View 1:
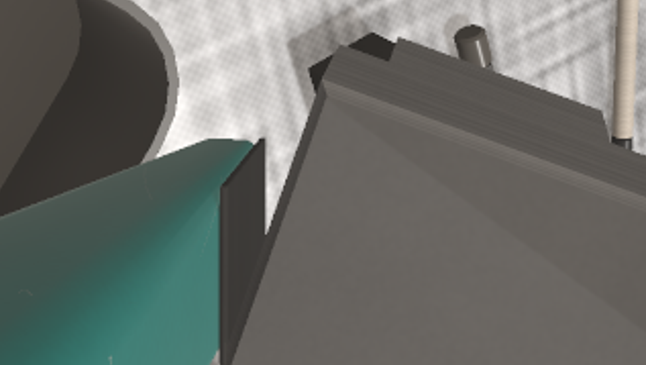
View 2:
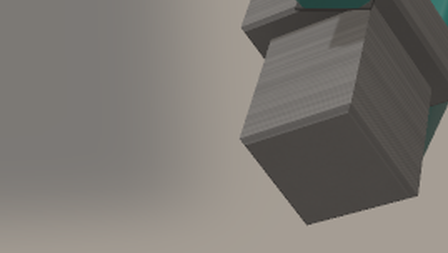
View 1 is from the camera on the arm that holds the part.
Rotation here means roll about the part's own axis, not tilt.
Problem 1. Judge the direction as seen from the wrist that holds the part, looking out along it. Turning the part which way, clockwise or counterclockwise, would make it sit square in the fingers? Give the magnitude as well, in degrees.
counterclockwise, 19 deg

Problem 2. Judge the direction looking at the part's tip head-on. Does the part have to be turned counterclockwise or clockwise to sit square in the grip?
clockwise

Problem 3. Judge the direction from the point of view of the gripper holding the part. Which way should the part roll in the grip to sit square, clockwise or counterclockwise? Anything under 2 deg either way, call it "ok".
counterclockwise

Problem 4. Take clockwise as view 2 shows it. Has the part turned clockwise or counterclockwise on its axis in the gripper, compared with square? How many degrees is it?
counterclockwise, 19 deg
